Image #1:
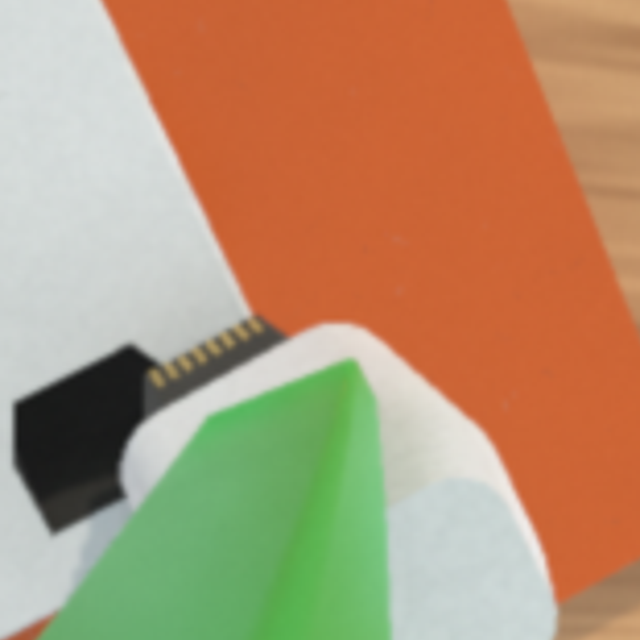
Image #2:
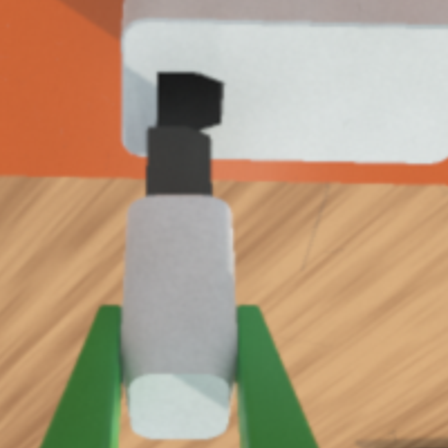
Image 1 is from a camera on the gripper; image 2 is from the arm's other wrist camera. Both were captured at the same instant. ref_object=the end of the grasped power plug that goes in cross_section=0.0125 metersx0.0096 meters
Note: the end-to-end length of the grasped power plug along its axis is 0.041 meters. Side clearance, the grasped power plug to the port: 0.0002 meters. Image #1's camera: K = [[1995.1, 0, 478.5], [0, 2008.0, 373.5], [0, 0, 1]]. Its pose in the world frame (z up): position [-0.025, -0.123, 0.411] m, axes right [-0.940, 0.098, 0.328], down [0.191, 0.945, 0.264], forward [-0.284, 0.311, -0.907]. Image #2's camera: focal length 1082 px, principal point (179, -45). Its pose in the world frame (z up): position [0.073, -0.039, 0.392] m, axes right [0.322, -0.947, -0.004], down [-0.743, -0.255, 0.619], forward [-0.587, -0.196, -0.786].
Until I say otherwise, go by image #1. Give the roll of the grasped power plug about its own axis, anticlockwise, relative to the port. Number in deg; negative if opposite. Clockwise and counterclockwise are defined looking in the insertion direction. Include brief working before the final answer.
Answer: Across its leading end, its midline runs from (151, 445) to (308, 357)
Matched to the port, that would run from (150, 443) to (309, 359)
So it's rolled about 2° anticlockwise
Answer: 2

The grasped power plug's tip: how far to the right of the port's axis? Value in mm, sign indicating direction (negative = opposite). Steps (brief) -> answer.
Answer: Leading end at (230, 401), port at (103, 433)
Gap along the axis ≈ 2.3 mm
Pushed straight in, it lands at (223, 392)
Its miss has a component of 121.5 px to the right
Scale that way ≈ 14.24 px/mm
Offset = 121.5 / 14.24 = 8.5 mm
Answer: 8.5

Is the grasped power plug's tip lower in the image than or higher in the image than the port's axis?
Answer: higher
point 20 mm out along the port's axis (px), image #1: (156, 530)
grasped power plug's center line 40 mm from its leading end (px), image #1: (395, 615)
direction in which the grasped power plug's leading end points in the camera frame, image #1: [-0.32, -0.26, 0.91]
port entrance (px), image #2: (189, 103)
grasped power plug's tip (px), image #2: (179, 153)
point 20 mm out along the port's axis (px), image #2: (190, 209)
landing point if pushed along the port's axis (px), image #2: (179, 141)
